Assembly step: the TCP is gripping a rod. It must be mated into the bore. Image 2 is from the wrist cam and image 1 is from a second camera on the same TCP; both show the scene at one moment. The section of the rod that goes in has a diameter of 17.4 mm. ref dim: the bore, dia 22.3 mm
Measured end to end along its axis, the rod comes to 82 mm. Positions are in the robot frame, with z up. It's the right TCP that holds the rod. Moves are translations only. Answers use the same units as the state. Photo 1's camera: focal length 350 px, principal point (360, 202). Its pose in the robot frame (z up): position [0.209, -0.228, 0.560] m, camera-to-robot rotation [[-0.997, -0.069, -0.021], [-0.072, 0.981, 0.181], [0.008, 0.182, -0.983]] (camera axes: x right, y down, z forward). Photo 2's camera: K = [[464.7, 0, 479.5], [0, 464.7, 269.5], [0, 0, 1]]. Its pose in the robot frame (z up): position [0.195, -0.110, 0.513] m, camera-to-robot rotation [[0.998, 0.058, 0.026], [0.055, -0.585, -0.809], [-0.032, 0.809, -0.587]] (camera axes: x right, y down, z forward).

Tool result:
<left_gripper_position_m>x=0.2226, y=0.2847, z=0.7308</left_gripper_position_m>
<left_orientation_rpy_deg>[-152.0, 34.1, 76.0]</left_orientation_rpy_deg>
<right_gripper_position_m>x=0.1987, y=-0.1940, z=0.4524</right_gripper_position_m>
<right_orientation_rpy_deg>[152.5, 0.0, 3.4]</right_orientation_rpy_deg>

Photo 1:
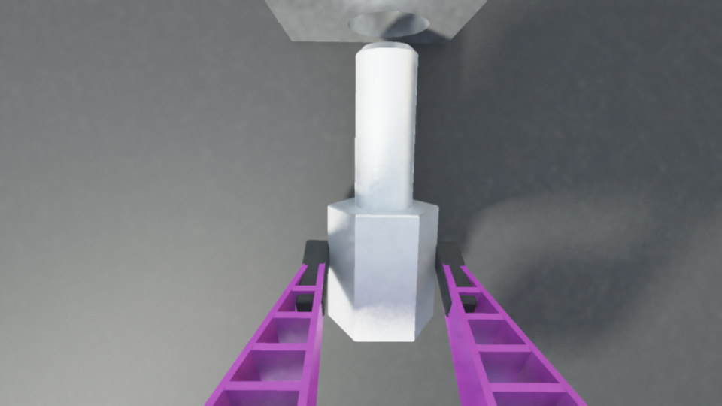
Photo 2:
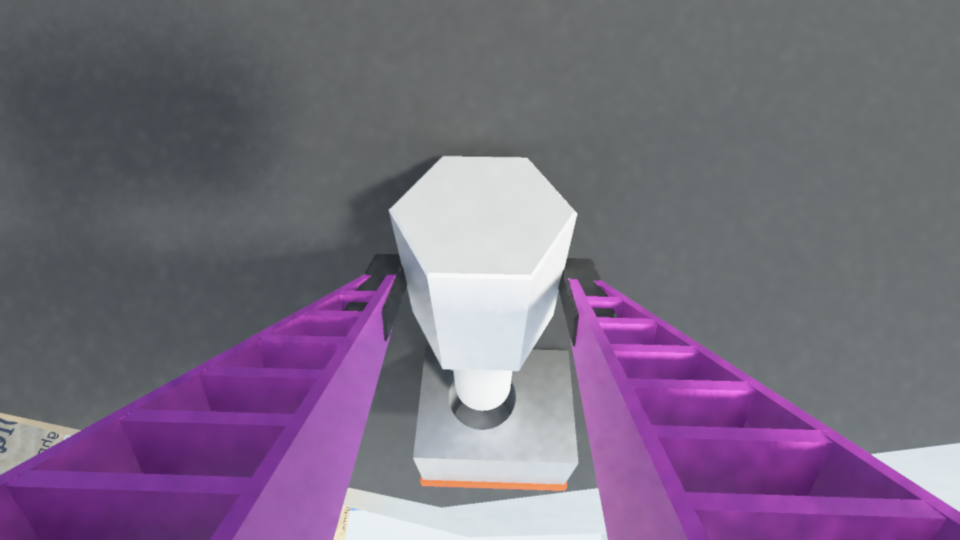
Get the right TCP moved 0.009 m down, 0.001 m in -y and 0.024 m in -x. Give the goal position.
x=0.1747, y=-0.1950, z=0.4434
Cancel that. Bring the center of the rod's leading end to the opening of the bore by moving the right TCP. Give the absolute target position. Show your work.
Now at x=0.1987, y=-0.1940, z=0.4524
Move by x=0.0002, y=-0.0056, z=0.0013
x: 0.1987 + 0.0002 = 0.1989
y: -0.1940 - 0.0056 = -0.1996
z: 0.4524 + 0.0013 = 0.4537
So: x=0.1989, y=-0.1996, z=0.4537
